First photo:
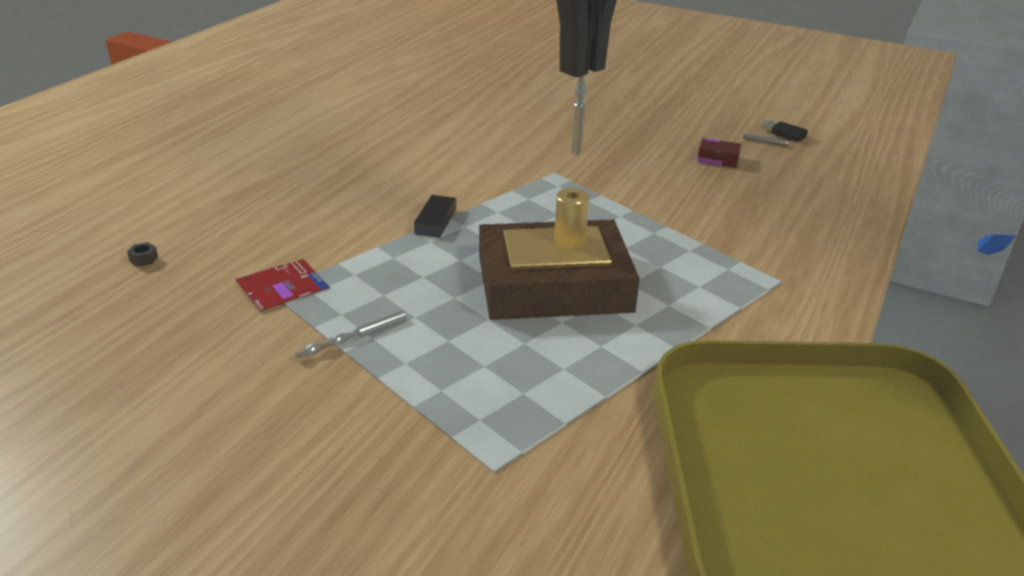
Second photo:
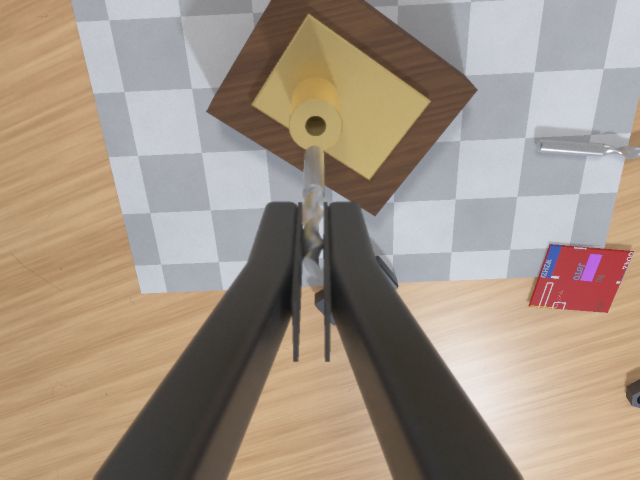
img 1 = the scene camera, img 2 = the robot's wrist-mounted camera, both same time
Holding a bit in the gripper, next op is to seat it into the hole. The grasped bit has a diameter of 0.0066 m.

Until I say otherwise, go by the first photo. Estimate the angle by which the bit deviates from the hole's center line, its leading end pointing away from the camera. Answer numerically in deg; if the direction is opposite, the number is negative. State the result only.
0
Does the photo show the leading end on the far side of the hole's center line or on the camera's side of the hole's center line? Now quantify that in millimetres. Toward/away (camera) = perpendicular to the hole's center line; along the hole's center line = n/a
1 mm to the far side
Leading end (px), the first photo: (575, 153)
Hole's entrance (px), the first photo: (572, 195)
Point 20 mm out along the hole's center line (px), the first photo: (574, 166)
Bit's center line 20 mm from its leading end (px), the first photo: (578, 122)
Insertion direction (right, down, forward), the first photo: [-0.02, 0.83, 0.56]
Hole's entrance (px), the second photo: (315, 126)
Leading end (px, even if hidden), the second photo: (314, 154)
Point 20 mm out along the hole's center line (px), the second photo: (315, 144)
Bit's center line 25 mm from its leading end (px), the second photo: (313, 184)
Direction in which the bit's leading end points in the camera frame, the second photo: [0.00, -0.50, 0.87]
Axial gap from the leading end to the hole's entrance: 28 mm
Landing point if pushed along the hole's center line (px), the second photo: (314, 126)
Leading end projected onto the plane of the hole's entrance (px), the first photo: (573, 194)
